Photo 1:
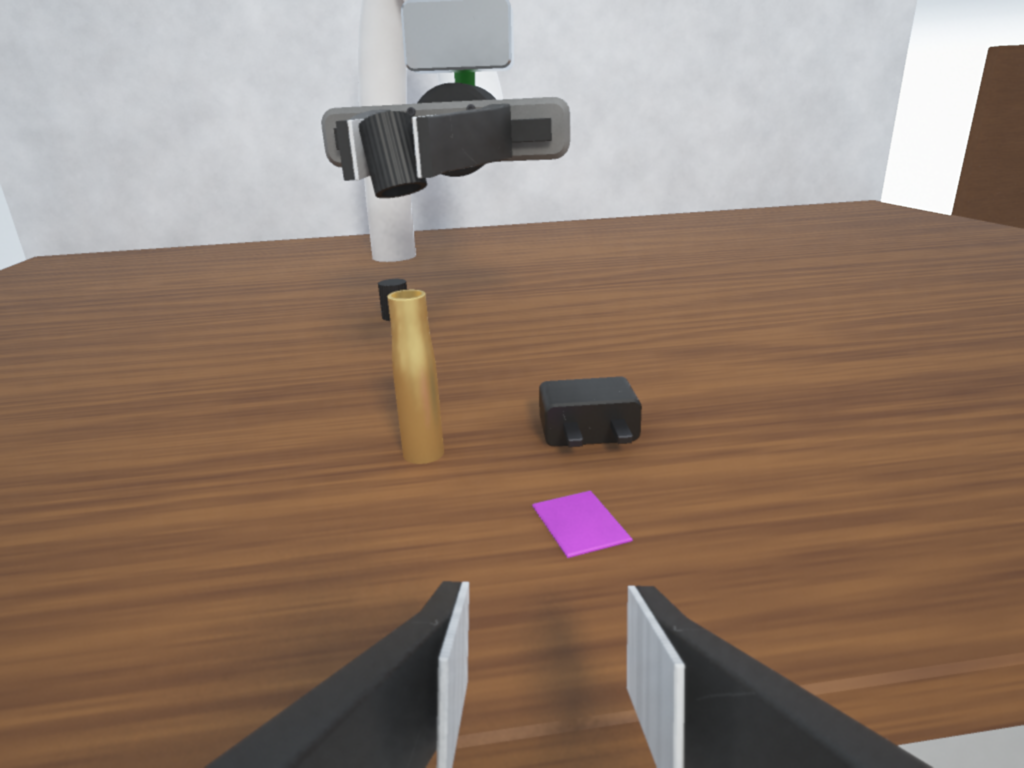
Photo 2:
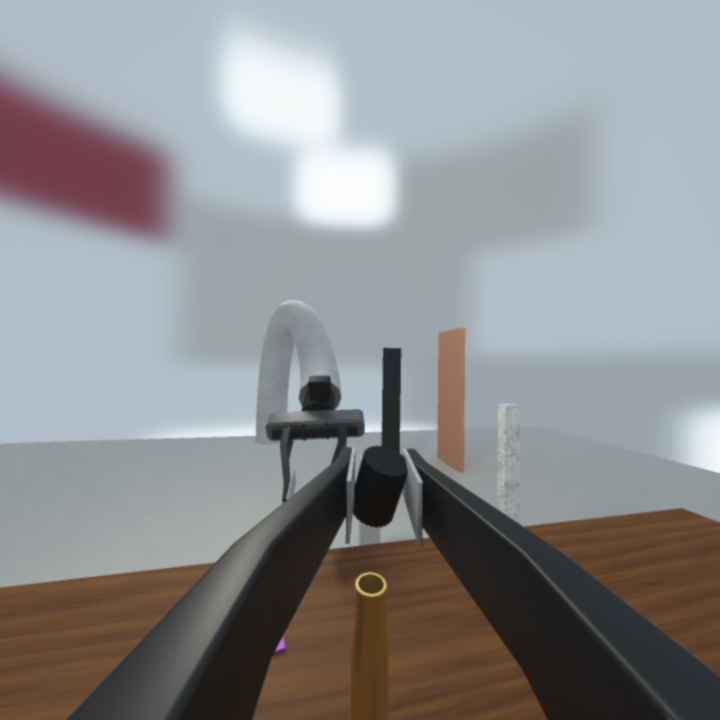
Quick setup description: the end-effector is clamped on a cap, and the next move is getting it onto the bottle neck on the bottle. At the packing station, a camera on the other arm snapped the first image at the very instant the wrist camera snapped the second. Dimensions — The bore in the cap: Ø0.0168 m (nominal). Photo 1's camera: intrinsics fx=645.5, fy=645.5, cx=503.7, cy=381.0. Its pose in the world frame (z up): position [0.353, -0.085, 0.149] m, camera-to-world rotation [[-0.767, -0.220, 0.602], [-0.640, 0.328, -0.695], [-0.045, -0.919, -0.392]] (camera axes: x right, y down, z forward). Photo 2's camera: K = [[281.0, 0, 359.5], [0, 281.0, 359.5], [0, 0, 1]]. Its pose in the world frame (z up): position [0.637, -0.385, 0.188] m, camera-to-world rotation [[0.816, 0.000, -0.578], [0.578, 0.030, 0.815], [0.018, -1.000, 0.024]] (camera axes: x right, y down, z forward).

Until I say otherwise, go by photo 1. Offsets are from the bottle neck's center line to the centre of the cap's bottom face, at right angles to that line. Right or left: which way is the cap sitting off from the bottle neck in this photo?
right

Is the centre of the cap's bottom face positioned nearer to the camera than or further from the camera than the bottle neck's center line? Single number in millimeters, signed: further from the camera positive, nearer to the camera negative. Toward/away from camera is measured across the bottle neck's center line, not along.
7.3

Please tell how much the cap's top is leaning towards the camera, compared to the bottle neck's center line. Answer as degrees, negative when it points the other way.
-19.4

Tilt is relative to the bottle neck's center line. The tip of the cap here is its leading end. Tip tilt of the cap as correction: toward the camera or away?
As correction, the tip should be tilted 19.4° away from the camera.
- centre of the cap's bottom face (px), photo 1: (401, 190)
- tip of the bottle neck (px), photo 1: (406, 294)
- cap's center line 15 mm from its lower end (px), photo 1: (392, 154)
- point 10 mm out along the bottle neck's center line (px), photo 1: (404, 271)
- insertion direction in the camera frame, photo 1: [0.04, 0.92, 0.39]
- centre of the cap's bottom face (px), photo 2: (371, 508)
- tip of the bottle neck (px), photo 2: (370, 583)
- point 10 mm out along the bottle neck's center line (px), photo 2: (371, 563)
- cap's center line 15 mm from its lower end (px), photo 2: (379, 483)
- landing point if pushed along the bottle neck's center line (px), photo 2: (370, 595)
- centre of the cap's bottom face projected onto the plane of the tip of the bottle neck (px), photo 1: (411, 289)

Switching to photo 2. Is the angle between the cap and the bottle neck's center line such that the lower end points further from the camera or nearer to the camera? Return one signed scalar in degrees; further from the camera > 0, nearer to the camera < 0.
16.4

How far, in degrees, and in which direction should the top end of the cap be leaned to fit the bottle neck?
13.2° to the left

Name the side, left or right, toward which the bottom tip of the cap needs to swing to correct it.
right
